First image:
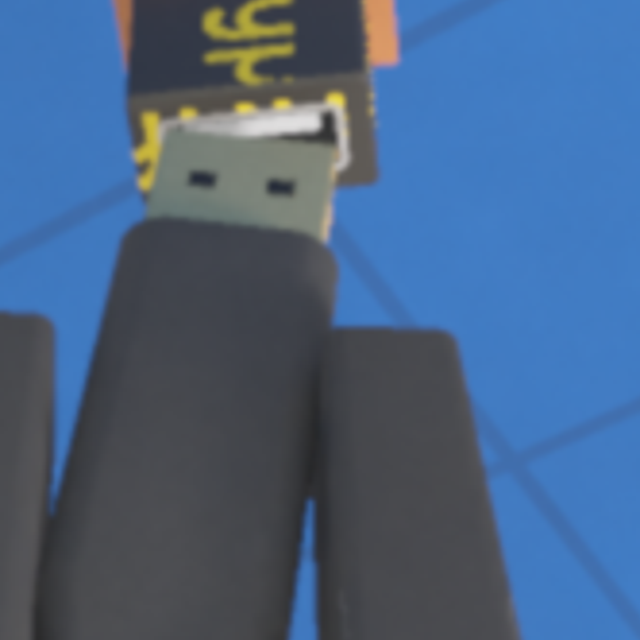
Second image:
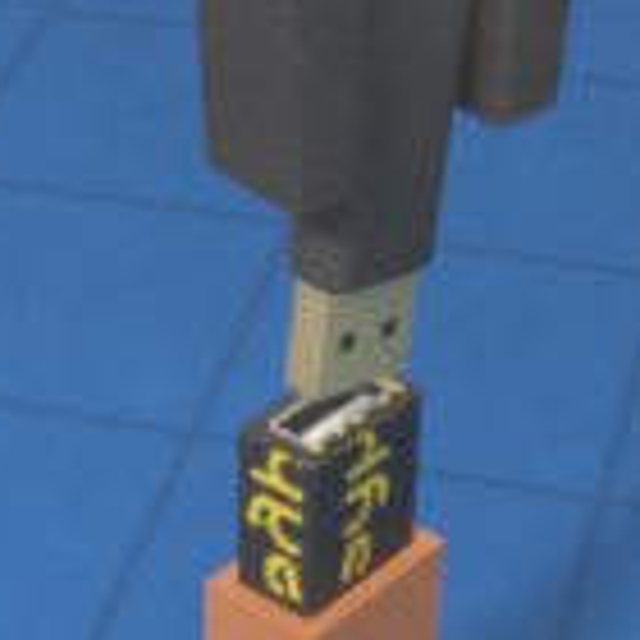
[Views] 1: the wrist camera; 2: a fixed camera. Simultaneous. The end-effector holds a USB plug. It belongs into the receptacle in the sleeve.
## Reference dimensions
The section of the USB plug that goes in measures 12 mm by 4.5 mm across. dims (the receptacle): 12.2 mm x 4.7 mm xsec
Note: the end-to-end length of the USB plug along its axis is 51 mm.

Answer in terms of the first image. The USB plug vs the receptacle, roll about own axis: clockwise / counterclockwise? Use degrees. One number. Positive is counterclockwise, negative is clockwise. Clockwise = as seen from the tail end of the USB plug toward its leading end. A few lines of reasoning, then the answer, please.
Across its leading end, its midline runs from (164, 152) to (335, 170)
Matched to the receptacle, that would run from (164, 164) to (335, 158)
So it's rolled about 10° clockwise
Answer: -10
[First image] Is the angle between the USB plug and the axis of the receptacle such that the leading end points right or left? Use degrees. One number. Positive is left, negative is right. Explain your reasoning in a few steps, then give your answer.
Leading end at (249, 161)
30 mm back along its center line: (192, 453)
If it were straight, that would be at (249, 454)
The difference has a component of 56.9 px left
At about 16.67 px/mm, that's 56.9 / 16.67 = 3.4 mm
Its tail end leans asin(3.4 / 30) = 7° that way, so its leading end points right
Answer: -7
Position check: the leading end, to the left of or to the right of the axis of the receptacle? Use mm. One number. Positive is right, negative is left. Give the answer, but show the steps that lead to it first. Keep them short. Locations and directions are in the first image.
Leading end at (249, 161), receptacle at (253, 144)
Gap along the axis ≈ 4.1 mm
Pushed straight in, it lands at (249, 127)
Its miss has a component of 3.7 px left
Scale that way ≈ 14.09 px/mm
Offset = 3.7 / 14.09 = 0.3 mm
Answer: -0.3
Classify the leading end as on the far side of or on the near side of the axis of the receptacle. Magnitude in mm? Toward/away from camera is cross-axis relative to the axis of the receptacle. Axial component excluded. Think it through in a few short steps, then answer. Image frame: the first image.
The first image: leading end at (249, 161), receptacle at (253, 144)
The second image: leading end at (345, 377), receptacle at (331, 407)
Let g be the gap along the axis, d the offset away from the first image's camera, and s the offset to the right in the first image
s ≈ -0.3 mm
In the first image it looks 1.1 mm out along the axis: 0.58 g + 0.82 d = 1.1
In the second image it looks 2.9 mm out along the axis: 0.82 g + 0.4 d - 0.41 s = 2.9
Solving: g = 4.2 mm, d = -1.6 mm
Answer: Near side, 1.6 mm
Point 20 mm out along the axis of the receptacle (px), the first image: (253, 323)
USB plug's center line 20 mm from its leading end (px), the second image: (370, 188)
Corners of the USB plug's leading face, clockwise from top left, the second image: (283, 383), (375, 351), (407, 371), (314, 404)
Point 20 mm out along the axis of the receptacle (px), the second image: (337, 229)
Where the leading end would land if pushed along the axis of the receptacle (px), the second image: (344, 412)
